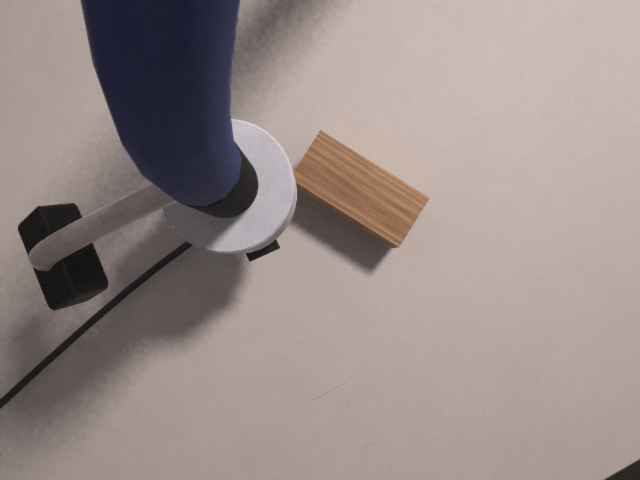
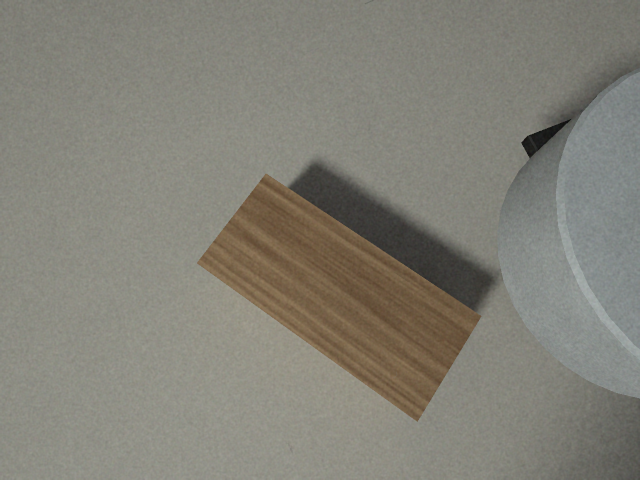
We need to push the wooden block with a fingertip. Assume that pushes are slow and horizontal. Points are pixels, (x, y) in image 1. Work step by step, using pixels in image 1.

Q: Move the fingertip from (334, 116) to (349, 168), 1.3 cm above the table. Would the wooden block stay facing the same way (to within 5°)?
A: Center of mass: (357, 191)
The line of the push goes through the center of mass.
The fingertip meets that side 48° from head-on, so it slides along it, and the force ends up right of the center of mass.
That turns it counterclockwise.
Answer: No
